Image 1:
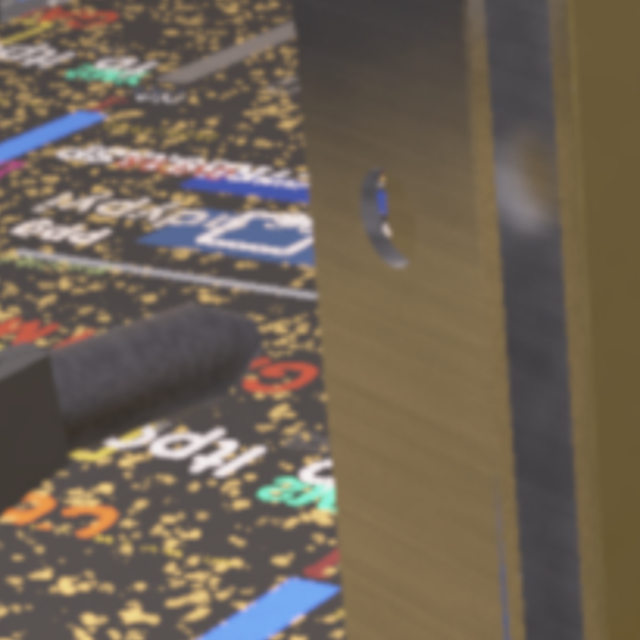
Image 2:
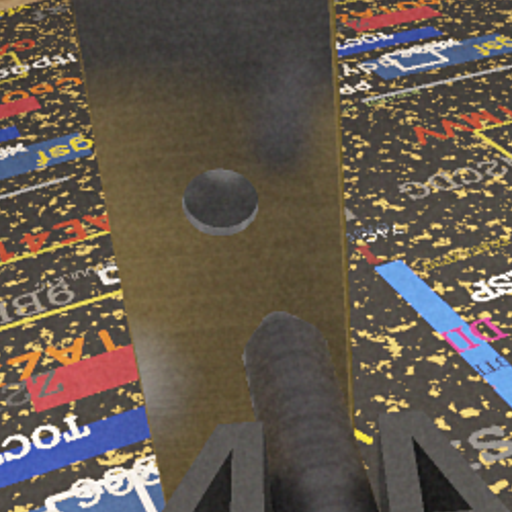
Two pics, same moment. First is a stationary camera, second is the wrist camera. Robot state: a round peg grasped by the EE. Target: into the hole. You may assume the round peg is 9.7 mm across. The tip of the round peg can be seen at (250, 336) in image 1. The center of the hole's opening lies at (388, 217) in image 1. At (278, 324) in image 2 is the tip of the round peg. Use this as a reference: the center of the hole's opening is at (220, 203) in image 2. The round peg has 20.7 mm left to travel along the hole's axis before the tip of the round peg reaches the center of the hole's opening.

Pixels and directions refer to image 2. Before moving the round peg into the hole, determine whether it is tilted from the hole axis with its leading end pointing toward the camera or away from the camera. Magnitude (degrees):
away, 1°
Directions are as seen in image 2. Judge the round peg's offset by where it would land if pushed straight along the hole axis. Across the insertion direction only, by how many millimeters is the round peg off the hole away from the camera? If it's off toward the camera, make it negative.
+4.6 mm
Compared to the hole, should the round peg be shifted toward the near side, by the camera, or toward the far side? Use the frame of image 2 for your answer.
Toward the near side, 4.6 mm.
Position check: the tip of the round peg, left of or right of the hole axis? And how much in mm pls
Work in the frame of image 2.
right, 7.5 mm
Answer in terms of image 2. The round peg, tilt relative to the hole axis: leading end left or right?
left
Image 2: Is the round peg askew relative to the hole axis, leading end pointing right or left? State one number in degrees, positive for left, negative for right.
7
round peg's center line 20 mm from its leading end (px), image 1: (79, 395)
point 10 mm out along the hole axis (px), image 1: (302, 240)
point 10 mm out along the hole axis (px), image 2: (217, 242)
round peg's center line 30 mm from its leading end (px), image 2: (323, 503)
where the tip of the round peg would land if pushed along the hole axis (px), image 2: (276, 234)
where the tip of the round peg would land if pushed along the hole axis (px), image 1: (431, 284)
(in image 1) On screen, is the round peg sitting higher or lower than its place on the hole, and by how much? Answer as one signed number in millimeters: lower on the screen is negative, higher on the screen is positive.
-7.5 mm
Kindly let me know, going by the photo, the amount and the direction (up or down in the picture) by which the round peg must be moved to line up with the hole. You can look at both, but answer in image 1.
Up, 7.5 mm
